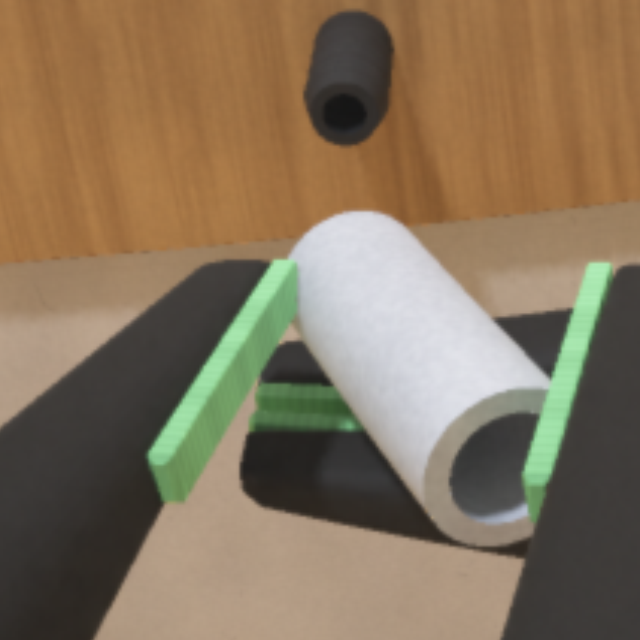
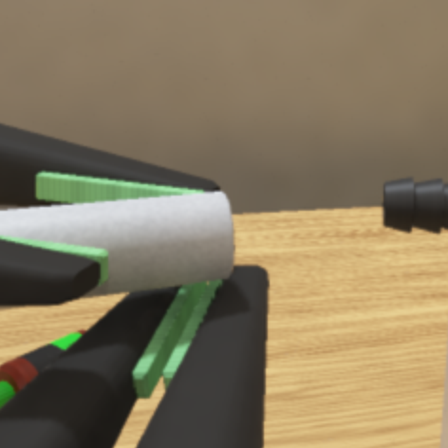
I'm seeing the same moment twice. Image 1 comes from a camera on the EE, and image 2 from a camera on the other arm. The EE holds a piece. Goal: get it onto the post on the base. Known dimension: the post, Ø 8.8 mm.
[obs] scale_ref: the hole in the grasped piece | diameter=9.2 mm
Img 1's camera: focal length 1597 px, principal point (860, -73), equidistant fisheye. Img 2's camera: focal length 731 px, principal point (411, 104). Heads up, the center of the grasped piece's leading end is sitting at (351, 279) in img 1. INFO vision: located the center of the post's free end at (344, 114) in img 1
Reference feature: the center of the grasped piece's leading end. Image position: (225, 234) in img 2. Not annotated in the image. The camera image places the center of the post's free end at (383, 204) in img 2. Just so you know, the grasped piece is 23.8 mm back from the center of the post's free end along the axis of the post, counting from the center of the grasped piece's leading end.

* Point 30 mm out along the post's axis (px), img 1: (325, 261)
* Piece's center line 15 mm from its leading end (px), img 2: (119, 246)
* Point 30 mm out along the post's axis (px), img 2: (185, 197)
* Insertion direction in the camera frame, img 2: [1.00, 0.05, 0.08]
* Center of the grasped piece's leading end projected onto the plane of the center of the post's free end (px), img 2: (381, 239)
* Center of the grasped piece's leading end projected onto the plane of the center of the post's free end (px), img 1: (362, 162)
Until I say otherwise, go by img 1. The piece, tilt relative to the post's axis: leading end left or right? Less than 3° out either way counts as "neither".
Left
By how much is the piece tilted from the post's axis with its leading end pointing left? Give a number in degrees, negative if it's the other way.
+22
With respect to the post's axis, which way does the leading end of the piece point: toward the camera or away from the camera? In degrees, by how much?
Away, 5°
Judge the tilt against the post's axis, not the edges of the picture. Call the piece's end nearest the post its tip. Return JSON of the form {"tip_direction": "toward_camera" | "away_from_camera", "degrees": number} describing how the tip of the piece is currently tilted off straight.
{"tip_direction": "away_from_camera", "degrees": 5}
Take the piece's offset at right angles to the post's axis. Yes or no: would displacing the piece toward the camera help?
Yes
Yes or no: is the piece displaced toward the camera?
No
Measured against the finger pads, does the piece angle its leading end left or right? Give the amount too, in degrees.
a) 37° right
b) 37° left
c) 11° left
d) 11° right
b
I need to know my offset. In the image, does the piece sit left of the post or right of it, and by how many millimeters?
Right of it, 2.4 mm
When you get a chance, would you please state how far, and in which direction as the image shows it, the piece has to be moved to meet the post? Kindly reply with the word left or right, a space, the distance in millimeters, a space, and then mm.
left 2.4 mm
